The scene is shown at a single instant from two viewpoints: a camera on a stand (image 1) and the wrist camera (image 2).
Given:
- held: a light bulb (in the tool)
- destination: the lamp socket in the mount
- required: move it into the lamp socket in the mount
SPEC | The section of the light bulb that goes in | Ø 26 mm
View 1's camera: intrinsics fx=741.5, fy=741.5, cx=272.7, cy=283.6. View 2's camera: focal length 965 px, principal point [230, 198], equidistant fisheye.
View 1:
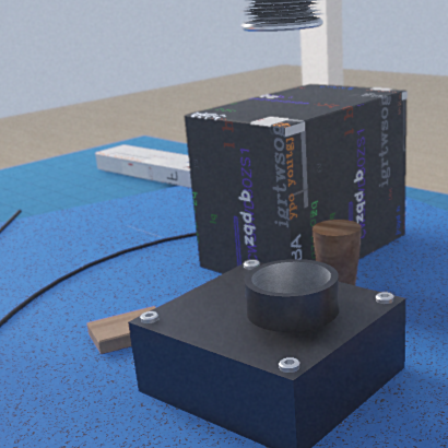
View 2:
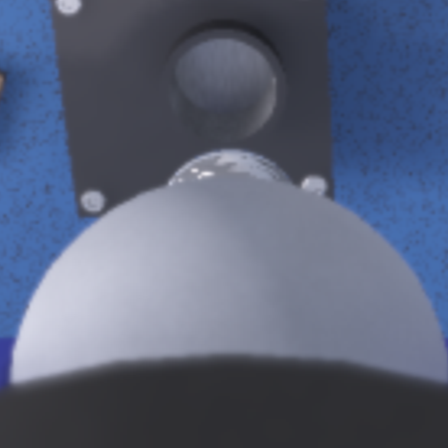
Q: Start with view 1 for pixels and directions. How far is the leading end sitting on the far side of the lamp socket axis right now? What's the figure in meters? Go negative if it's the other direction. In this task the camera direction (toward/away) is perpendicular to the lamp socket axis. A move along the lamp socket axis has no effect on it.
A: -0.0013

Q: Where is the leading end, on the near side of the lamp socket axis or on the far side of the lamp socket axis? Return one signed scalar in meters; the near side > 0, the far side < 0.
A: 0.0013

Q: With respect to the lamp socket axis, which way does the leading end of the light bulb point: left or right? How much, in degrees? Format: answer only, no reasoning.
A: 0°
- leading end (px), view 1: [282, 27]
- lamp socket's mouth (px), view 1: [291, 276]
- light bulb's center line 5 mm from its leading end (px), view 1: [281, 10]
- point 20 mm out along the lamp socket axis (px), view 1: [288, 222]
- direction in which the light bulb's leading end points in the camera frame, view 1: [0.06, 0.92, 0.40]
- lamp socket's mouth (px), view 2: [223, 91]
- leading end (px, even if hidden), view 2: [230, 215]
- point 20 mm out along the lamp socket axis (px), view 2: [222, 113]
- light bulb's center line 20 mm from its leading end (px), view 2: [230, 263]
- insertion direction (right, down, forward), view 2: [0.00, -0.37, 0.93]
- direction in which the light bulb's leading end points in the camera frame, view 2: [0.00, -0.36, 0.93]
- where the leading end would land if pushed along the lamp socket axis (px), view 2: [230, 91]
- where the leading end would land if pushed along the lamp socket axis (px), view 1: [295, 278]
